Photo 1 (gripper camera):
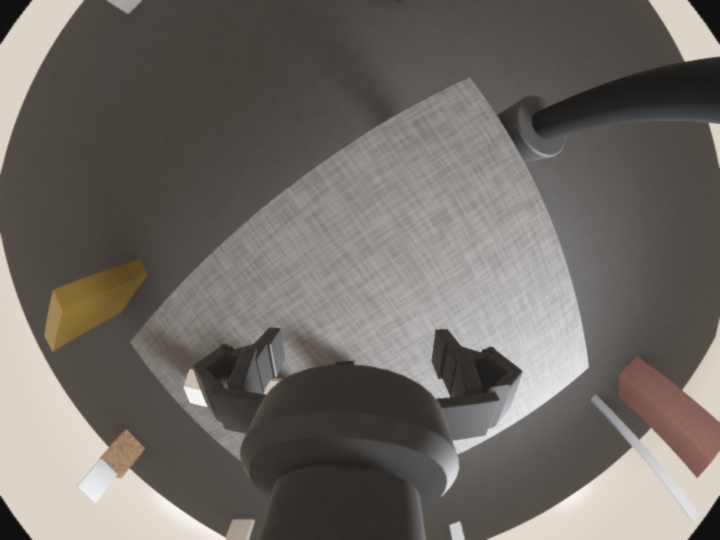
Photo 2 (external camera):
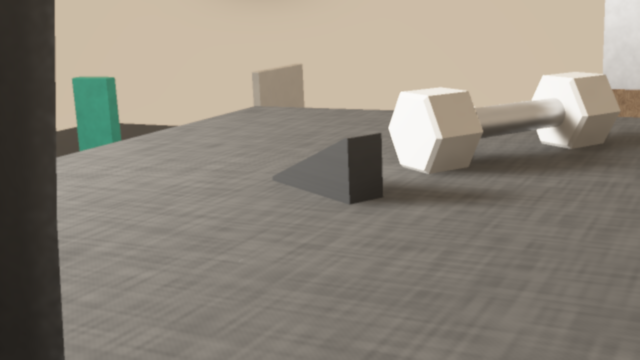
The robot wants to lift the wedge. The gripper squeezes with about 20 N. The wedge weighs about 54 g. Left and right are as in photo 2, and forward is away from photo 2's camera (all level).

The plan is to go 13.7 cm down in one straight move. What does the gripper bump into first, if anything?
Nothing
